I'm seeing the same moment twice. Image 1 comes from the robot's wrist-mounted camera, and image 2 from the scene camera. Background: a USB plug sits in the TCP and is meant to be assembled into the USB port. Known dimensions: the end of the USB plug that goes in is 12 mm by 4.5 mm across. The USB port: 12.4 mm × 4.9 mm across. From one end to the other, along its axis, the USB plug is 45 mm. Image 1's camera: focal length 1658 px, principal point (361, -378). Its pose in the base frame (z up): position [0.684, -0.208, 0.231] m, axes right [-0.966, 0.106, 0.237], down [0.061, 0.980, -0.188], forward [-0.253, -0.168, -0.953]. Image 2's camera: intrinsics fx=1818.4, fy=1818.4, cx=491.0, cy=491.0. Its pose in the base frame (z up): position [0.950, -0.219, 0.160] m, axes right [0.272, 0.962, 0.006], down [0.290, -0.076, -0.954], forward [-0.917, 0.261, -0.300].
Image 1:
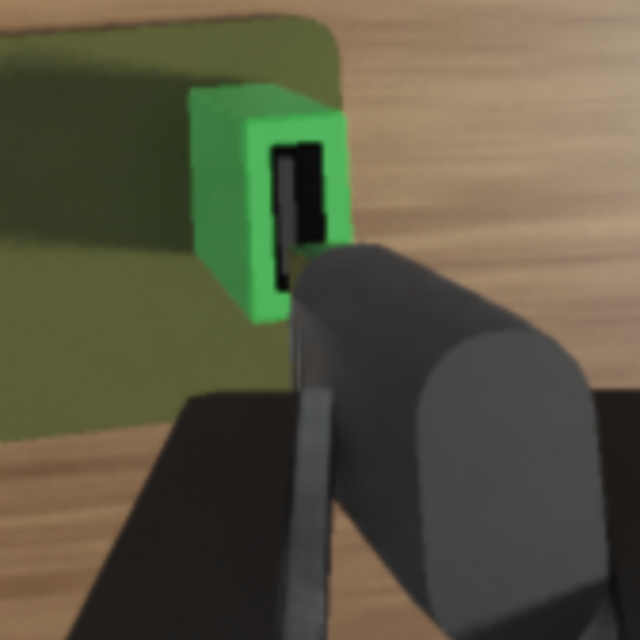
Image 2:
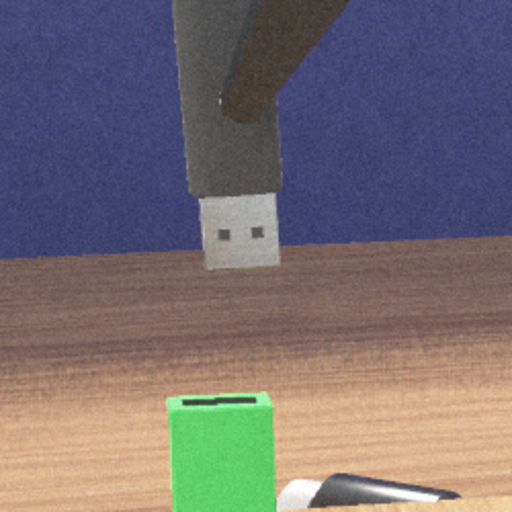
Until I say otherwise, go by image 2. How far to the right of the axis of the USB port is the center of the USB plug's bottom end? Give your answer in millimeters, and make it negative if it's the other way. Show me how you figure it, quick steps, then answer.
Tip at (242, 266), USB port at (219, 401)
Gap along the axis ≈ 23.1 mm
Pushed straight in, it lands at (247, 404)
Its miss has a component of 27.5 px to the right
Scale that way ≈ 6.08 px/mm
Offset = 27.5 / 6.08 = 4.5 mm
Final answer: 4.5
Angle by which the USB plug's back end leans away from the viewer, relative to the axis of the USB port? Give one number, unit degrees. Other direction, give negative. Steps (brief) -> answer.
If it were straight, the USB plug would be seen about 80° from end-on
It's seen about 79° from end-on
Its back end leans 80 - 79 = 1° toward the viewer, so its tip points away from the viewer
Final answer: -1
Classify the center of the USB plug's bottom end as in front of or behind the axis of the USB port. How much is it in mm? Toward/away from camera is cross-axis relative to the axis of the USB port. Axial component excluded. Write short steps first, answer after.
Image 2: tip at (242, 266), USB port at (219, 401)
Image 1: tip at (321, 330), USB port at (299, 215)
Let g be the gap along the axis, d the offset away from image 2's camera, and s the offset to the right in image 2
s ≈ 4.5 mm
In image 2 it looks 21.6 mm out along the axis: 0.97 g + 0.25 d = 21.6
In image 1 it looks 5.9 mm out along the axis: 0.25 g + 0.79 d + 0.56 s = 5.9
Solving: g = 23.0 mm, d = -3.0 mm
Final answer: 3.0 mm in front
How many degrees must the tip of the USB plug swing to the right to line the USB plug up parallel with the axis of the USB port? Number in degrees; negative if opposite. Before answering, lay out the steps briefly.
Tip at (242, 266)
30 mm back along its center line: (227, 76)
If it were straight, that would be at (235, 76)
The difference has a component of 8.5 px to the left
At about 6.45 px/mm, that's 8.5 / 6.45 = 1.3 mm
Its back end leans asin(1.3 / 30) = 2° that way, so its tip points to the right
Final answer: -2
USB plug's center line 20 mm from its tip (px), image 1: (387, 386)
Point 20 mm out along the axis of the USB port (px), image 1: (352, 256)
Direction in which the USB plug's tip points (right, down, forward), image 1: [-0.22, 0.23, 0.95]
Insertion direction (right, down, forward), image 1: [-0.24, 0.19, 0.95]
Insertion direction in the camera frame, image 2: [-0.01, 0.95, 0.30]
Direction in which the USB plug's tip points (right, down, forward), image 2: [0.04, 0.95, 0.32]
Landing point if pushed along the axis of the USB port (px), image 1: (264, 271)
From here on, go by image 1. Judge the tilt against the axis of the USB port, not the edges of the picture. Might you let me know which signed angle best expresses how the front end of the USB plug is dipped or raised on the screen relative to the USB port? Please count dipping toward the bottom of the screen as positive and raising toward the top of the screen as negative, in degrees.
+3°
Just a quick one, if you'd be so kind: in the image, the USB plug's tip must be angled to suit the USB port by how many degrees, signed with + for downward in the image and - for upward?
-3°
